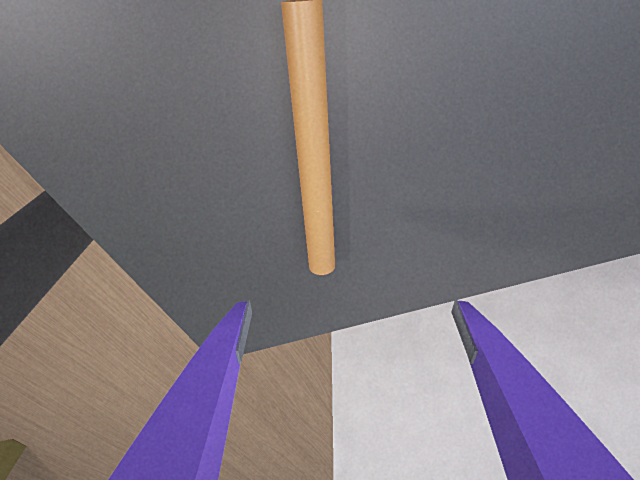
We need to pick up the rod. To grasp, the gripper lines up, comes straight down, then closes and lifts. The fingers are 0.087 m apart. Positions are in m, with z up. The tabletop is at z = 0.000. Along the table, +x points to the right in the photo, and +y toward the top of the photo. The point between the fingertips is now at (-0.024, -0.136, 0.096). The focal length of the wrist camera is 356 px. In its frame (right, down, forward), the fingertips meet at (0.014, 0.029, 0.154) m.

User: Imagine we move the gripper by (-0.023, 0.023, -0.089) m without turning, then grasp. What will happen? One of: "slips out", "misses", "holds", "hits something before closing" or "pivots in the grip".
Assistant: holds
